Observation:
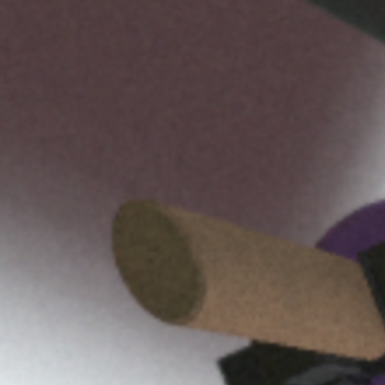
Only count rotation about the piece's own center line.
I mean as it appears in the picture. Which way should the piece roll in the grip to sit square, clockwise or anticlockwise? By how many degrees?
Clockwise, 8°
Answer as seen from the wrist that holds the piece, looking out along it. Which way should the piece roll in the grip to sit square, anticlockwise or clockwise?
Anticlockwise
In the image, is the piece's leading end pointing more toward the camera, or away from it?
Toward
